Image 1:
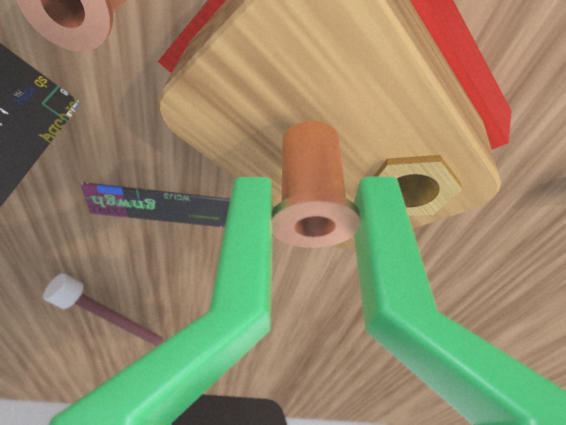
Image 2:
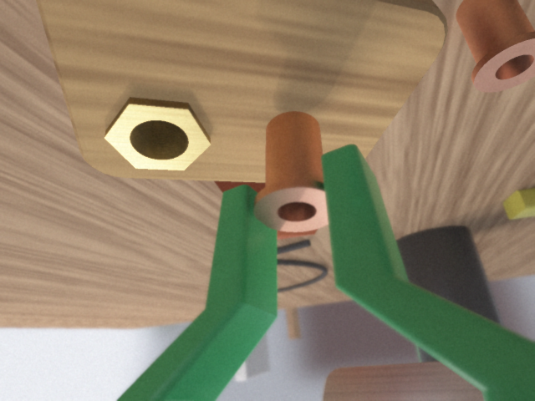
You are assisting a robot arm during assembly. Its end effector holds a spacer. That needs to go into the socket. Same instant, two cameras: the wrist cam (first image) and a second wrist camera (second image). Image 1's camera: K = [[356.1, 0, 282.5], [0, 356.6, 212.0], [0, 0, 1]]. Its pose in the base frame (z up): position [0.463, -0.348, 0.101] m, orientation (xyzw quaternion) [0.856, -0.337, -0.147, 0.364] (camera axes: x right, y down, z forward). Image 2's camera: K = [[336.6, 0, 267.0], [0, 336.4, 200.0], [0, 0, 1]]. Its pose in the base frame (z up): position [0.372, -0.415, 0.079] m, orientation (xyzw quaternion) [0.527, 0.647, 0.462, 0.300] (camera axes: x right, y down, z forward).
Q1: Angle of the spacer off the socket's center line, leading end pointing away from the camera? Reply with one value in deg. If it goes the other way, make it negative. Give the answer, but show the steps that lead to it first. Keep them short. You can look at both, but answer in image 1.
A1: If it were straight, the spacer would be seen about 42° from end-on
It's seen about 46° from end-on
Its back end leans 46 - 42 = 4° away from the camera, so its leading end points toward the camera
=> -4
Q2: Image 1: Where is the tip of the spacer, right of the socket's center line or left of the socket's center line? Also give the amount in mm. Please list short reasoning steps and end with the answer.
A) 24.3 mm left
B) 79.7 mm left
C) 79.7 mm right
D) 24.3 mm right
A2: Leading end at (310, 142), socket at (411, 191)
Gap along the axis ≈ 2.5 mm
Pushed straight in, it lands at (311, 134)
Its miss has a component of 100.3 px left
Scale that way ≈ 4.12 px/mm
Offset = 100.3 / 4.12 = 24.3 mm
=> A
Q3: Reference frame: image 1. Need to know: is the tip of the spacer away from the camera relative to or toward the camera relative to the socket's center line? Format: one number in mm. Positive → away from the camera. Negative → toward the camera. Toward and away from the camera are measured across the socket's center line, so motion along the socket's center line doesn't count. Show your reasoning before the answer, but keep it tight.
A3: Image 1: leading end at (310, 142), socket at (411, 191)
Image 2: leading end at (292, 131), socket at (159, 141)
Let g be the gap along the axis, d the offset away from image 1's camera, and s the offset to the right in image 1
s ≈ -24.3 mm
In image 1 it looks -13.7 mm out along the axis: 0.77 g + 0.63 d + 0.1 s = -13.7
In image 2 it looks -5.1 mm out along the axis: 0.72 g - 0.36 d + 0.59 s = -5.1
Solving: g = 2.4 mm, d = -20.8 mm
=> -20.8
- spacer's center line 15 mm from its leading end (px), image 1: (313, 195)
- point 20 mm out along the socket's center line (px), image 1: (418, 257)
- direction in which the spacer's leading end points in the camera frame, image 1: [0.00, -0.84, 0.54]
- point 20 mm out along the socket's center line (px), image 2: (156, 211)
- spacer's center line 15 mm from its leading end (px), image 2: (295, 182)
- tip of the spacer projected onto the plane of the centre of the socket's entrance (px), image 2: (290, 124)
